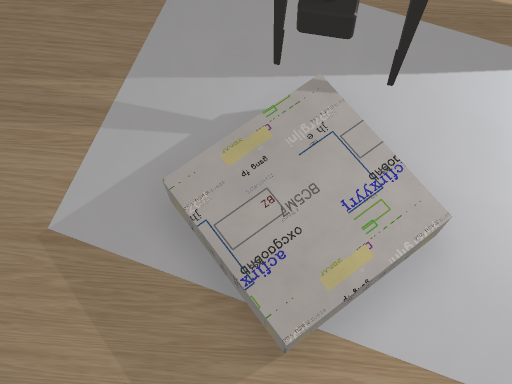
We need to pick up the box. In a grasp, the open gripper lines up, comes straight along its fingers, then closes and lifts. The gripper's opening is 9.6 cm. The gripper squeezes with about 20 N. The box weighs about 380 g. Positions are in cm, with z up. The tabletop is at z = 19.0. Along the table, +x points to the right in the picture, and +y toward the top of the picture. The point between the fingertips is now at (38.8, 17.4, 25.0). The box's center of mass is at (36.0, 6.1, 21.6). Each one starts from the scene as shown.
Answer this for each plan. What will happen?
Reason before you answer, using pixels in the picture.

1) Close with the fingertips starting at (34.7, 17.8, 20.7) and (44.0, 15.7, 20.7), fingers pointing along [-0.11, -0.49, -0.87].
Open fingertips: (284, 95) and (384, 114)
Their height above the table: 1.7 cm
Way in: clear.
The fingers overlap it by 2.0 cm from their tips.
They meet a corner or a slope.
That's too steep for friction to hold.
Answer: It slips out as the fingers close.

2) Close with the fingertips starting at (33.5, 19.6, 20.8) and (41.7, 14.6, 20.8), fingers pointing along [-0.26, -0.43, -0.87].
Open fingertips: (272, 78) and (360, 124)
Their height above the table: 1.8 cm
Way in: clear.
The fingers overlap it by 1.9 cm from their tips.
They only catch its edge, so the first finger pushes it aside.
Answer: A finger catches its edge, and pushes it aside.
